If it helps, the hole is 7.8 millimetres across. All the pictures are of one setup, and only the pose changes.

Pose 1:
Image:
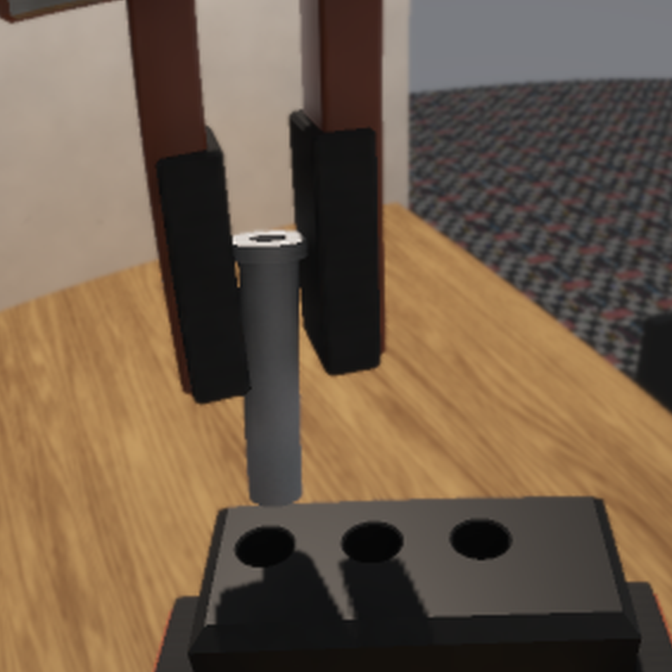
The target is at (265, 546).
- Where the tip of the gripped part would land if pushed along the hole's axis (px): (283, 542)

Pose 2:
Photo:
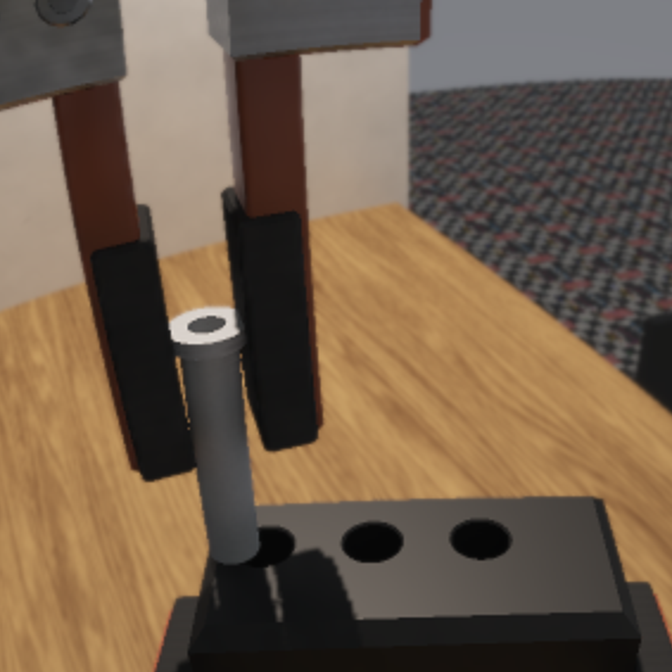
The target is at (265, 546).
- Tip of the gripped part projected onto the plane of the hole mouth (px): (234, 548)

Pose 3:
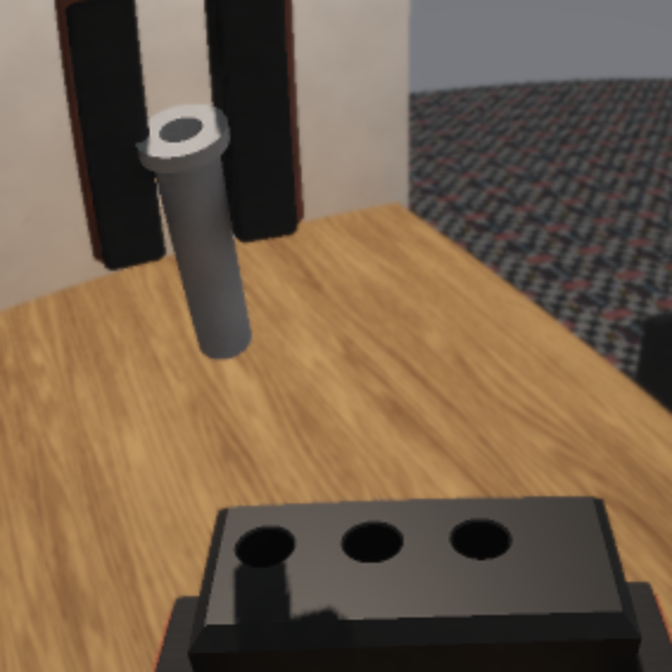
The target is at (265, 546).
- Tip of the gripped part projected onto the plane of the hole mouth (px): (250, 494)
